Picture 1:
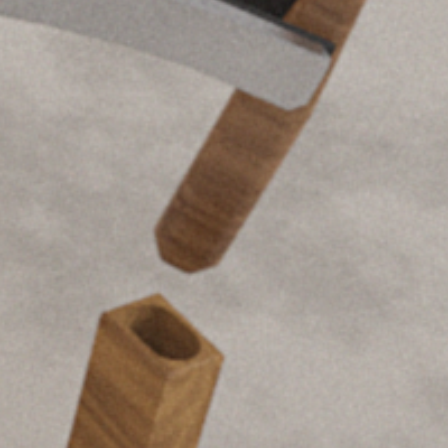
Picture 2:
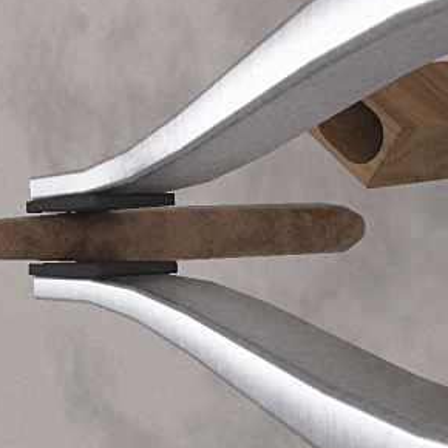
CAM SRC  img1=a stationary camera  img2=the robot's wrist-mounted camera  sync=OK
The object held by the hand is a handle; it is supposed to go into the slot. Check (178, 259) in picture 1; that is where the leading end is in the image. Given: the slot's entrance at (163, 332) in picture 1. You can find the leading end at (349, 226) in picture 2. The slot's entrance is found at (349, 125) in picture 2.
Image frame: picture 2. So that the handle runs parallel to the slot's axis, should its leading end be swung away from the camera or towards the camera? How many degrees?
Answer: 11.5 degrees away
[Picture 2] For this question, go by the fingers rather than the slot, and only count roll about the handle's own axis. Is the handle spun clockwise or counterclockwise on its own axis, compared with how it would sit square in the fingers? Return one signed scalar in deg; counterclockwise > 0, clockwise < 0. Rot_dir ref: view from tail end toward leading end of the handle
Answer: -6.5
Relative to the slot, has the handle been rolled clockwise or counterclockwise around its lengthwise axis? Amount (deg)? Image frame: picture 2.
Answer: 36.4 degrees counterclockwise
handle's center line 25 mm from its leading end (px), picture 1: (241, 153)
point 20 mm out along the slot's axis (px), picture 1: (190, 233)
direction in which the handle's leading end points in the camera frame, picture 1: [-0.32, 0.63, 0.71]
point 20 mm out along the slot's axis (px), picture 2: (262, 131)
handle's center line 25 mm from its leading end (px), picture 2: (214, 231)
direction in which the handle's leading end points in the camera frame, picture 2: [0.89, -0.03, 0.45]
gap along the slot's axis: 3 mm
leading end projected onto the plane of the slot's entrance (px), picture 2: (360, 224)
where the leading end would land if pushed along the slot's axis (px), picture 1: (174, 272)
